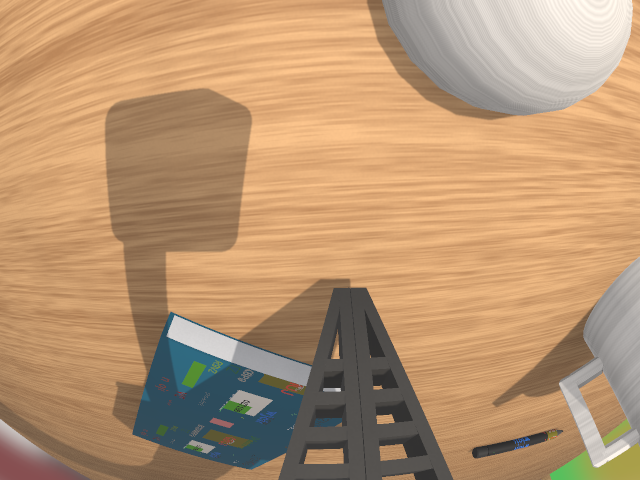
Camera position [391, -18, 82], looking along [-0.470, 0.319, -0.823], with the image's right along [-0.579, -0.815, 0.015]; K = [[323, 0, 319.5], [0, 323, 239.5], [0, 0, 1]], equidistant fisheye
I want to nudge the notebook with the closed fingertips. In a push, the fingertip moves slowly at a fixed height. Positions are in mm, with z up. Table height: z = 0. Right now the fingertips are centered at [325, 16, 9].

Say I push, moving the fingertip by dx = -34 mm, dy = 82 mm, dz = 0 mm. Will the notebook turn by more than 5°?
No

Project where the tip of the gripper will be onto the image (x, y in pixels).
[244, 402]
